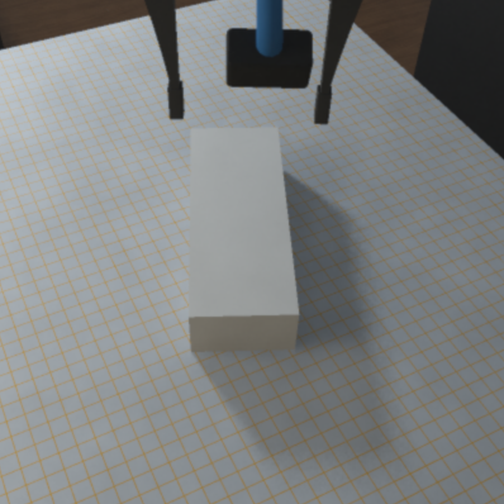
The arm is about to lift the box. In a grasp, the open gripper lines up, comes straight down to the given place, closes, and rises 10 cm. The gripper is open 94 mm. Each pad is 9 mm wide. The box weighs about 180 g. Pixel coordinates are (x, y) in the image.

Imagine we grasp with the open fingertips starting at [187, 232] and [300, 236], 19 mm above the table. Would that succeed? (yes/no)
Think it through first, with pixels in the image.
Way in: clear.
The fingers overlap it by 25 mm from their tips.
Width at the pads: 78 mm
Once gripped, the pads press on it head-on.
Weight: about 180 g
Center of mass: [238, 229], 3 mm horizontally from the middle of where it's gripped
The pads can hold that.
Answer: yes
